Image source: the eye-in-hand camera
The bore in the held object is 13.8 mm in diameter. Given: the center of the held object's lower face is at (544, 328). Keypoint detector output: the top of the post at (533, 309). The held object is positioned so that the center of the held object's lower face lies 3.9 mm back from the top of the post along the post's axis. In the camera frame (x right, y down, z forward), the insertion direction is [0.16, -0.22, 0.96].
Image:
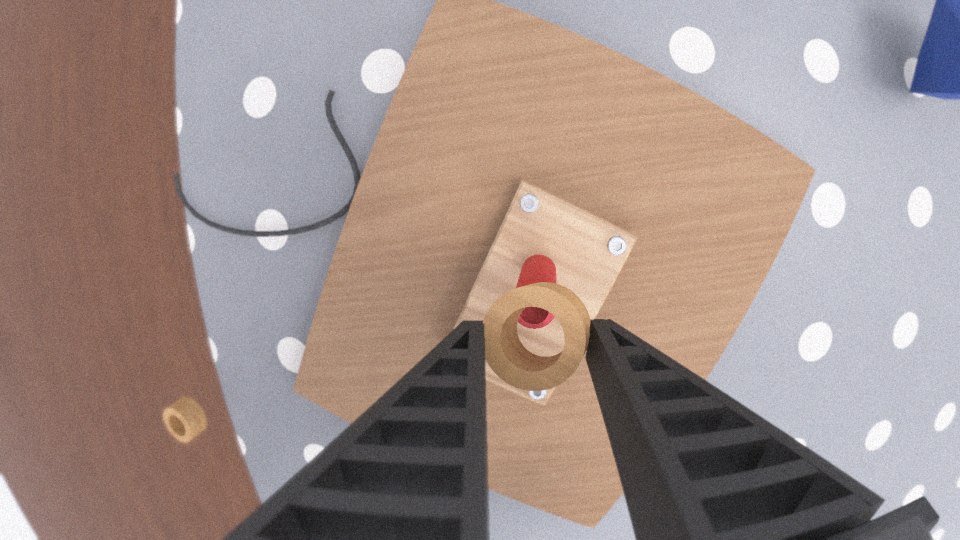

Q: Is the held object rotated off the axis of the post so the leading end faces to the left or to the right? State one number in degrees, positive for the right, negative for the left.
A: 10
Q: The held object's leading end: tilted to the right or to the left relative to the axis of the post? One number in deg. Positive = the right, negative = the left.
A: 10
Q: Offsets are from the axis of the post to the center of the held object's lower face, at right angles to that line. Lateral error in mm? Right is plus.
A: 3 mm
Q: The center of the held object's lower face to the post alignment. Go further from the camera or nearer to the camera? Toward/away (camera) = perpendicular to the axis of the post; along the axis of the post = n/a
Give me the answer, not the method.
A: Nearer
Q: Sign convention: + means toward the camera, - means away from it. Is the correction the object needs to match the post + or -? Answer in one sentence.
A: The correction is +.
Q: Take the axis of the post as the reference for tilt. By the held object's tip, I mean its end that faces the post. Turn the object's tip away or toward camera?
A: toward
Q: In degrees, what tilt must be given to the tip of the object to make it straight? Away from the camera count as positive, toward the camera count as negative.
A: -11°
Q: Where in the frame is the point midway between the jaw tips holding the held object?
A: (536, 340)
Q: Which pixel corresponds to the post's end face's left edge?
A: (518, 308)
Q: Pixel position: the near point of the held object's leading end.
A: (550, 282)
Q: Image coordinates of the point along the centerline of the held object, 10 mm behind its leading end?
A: (536, 335)
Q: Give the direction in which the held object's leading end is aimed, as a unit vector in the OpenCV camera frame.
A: [0.32, -0.02, 0.95]
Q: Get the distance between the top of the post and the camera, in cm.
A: 11.2 cm
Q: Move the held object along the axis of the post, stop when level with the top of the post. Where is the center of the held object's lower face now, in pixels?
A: (545, 323)
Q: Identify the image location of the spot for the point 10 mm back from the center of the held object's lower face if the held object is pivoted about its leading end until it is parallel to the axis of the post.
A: (543, 344)
